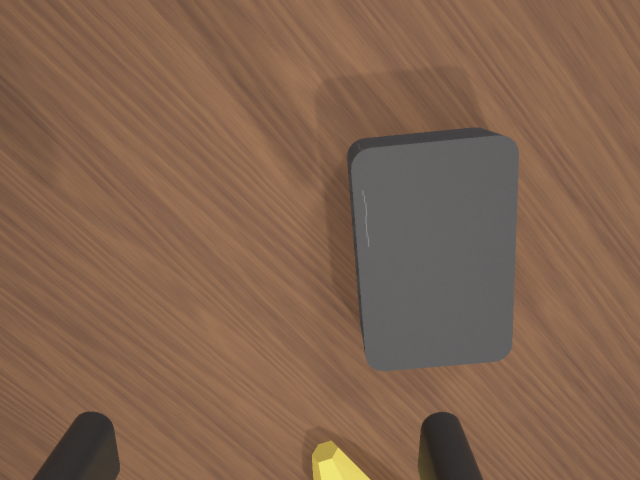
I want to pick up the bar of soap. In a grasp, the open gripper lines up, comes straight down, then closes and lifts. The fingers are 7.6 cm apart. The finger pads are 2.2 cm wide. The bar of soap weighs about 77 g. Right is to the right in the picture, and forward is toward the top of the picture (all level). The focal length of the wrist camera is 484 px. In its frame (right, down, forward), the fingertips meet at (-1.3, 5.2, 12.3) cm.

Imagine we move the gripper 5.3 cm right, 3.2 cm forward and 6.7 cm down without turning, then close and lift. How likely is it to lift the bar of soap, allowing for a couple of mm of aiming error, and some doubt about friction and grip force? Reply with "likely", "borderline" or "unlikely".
likely

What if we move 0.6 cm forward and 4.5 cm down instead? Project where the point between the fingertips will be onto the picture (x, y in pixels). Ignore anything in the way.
(281, 332)

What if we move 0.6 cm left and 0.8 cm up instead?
(238, 467)

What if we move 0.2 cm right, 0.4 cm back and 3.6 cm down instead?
(287, 373)
